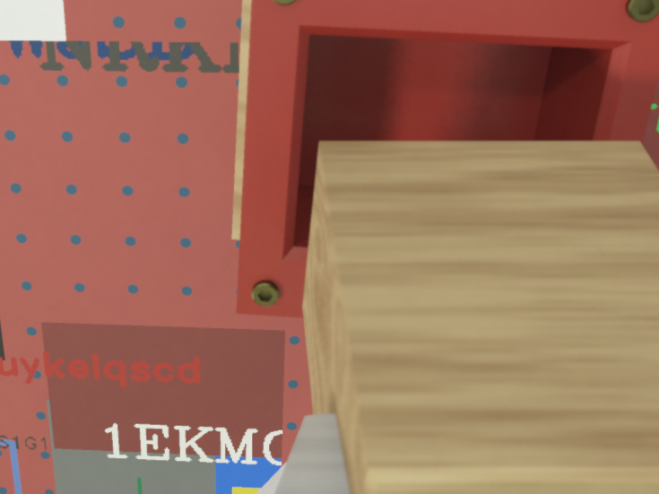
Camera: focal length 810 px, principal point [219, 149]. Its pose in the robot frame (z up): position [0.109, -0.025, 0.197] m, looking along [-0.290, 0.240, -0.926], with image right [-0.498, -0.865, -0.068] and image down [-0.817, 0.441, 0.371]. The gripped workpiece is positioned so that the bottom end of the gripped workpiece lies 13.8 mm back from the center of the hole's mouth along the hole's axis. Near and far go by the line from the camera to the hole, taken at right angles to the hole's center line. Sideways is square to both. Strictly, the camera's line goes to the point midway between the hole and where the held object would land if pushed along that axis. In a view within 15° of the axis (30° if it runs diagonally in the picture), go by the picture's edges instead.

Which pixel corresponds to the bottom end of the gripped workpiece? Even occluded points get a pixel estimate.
[454, 227]
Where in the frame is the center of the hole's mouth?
[445, 158]
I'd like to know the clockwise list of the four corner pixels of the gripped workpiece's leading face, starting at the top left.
[324, 142], [628, 142], [563, 298], [307, 298]
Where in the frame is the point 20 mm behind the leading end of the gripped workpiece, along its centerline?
[484, 323]
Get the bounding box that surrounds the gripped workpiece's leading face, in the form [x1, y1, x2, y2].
[307, 142, 628, 298]
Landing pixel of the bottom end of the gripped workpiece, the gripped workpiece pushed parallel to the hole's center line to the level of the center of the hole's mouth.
[439, 192]
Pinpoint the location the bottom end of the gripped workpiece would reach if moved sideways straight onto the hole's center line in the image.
[461, 190]
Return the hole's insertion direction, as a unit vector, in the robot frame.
[0.00, 0.00, -1.00]
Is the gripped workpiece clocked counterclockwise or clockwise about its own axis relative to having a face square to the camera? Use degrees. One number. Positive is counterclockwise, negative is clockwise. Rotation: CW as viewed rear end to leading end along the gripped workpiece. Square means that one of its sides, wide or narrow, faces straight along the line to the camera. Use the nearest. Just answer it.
-22
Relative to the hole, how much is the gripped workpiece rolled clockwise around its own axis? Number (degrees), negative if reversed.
-1
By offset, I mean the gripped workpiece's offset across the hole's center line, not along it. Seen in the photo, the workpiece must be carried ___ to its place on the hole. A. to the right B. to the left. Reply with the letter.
A
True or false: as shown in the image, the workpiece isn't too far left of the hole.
False
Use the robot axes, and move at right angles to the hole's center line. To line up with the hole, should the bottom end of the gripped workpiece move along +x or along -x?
+x
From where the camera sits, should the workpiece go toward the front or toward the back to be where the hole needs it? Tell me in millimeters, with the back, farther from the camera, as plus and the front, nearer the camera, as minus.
-5.8 mm
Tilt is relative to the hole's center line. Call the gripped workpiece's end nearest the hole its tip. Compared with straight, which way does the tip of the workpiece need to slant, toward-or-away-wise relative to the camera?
Away from the camera
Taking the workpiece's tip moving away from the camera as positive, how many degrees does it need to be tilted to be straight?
18°
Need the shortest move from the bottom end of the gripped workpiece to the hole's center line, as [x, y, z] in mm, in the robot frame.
[5.7, -3.7, 0.0]
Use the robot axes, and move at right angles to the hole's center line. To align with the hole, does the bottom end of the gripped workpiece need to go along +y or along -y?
-y
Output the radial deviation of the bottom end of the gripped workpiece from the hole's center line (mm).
6.8
